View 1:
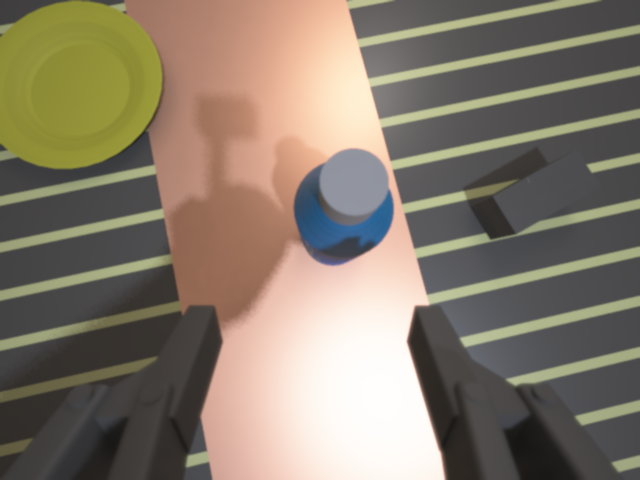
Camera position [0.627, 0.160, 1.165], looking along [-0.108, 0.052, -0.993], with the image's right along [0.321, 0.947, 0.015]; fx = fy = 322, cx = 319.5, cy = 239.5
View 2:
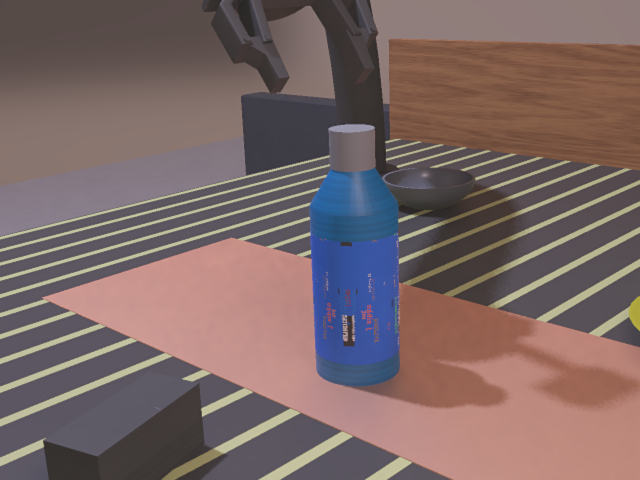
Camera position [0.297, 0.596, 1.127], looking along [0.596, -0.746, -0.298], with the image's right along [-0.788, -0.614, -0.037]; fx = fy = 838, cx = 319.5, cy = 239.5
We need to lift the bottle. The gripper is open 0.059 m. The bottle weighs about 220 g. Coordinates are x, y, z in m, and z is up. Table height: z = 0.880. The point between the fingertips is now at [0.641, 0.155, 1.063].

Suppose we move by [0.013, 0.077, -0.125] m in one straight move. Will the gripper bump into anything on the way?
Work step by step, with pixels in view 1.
Path of the gripper's tip: [315, 324] to [424, 281]
Height above the table: 0.183 m to 0.058 m
Nothing is in the way.
Answer: No

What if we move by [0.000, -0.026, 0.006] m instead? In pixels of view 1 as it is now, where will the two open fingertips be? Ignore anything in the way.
[126, 357] and [332, 357]

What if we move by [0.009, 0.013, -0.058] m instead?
[285, 316] and [406, 315]
